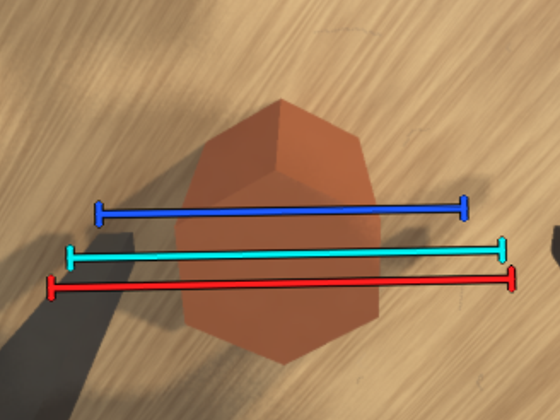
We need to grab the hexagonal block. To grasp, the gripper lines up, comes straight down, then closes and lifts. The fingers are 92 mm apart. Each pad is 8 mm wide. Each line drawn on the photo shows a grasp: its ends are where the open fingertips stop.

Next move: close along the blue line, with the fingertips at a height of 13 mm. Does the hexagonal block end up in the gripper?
Yes
